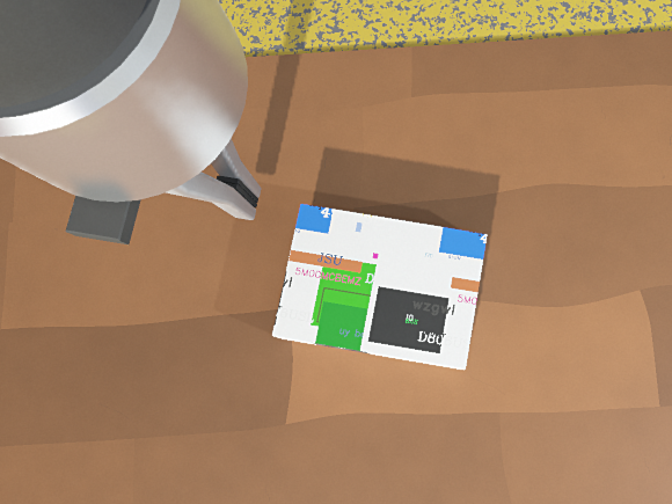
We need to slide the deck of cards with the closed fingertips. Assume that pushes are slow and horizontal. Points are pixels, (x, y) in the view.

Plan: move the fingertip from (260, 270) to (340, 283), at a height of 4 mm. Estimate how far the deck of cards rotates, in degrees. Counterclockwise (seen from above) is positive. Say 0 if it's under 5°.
0
